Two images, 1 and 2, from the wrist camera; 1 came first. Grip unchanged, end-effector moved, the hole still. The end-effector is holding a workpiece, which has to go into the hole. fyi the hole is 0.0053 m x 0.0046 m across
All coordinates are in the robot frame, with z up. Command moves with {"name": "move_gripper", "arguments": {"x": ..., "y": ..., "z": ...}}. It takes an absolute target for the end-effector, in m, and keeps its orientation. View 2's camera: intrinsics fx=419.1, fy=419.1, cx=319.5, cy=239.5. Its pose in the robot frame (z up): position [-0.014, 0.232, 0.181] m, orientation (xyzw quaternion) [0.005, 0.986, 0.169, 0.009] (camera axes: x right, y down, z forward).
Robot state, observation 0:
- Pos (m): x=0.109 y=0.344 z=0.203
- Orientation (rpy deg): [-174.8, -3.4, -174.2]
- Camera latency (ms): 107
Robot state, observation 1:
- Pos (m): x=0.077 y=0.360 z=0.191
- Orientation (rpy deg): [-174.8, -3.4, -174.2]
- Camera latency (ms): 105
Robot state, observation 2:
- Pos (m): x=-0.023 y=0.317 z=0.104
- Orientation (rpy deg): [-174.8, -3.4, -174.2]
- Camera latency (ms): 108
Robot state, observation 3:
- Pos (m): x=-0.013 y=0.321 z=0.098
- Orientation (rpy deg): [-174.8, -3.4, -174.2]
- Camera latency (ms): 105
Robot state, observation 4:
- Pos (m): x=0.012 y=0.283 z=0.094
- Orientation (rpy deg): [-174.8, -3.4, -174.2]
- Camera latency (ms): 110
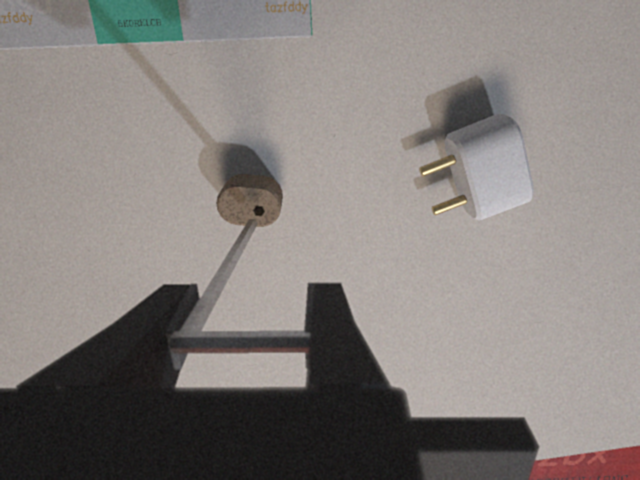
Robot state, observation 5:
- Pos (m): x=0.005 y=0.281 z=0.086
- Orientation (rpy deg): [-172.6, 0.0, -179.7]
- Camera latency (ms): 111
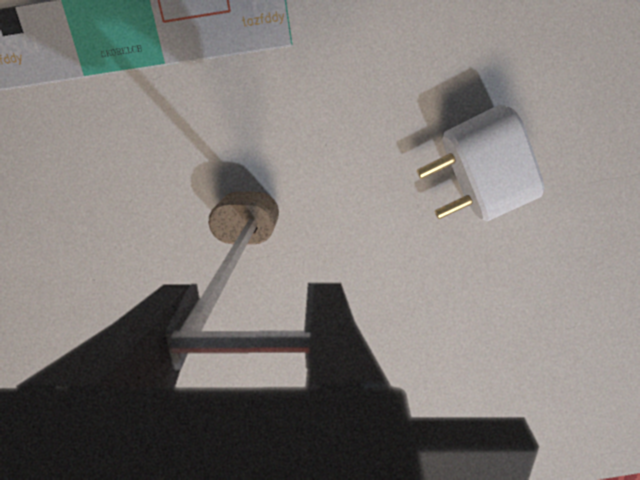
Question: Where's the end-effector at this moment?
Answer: x=0.005 y=0.281 z=0.086

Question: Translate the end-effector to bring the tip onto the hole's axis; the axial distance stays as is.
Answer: {"name": "move_gripper", "arguments": {"x": 0.006, "y": 0.284, "z": 0.086}}

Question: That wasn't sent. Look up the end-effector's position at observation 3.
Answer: x=-0.013 y=0.321 z=0.098
